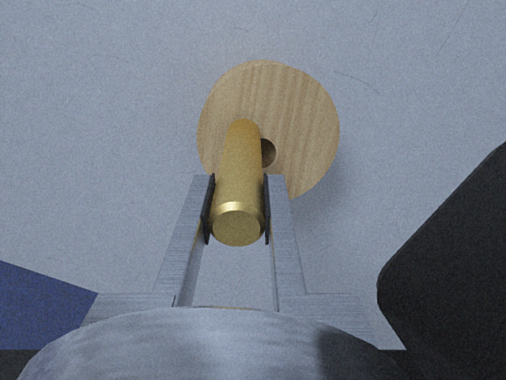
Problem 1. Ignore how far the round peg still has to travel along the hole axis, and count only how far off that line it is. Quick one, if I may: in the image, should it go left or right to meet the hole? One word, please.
right
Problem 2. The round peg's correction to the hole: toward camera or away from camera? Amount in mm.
Away from camera, 15.9 mm.
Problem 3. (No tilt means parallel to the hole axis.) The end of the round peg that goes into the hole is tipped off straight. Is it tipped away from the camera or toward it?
toward
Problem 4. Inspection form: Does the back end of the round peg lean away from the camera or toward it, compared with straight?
The back end leans 3° away from the camera.
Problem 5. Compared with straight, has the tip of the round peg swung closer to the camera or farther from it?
closer
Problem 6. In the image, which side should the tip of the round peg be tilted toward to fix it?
Left
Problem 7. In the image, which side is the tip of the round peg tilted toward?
Right
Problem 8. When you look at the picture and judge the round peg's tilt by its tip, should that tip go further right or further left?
The tip should go further left.
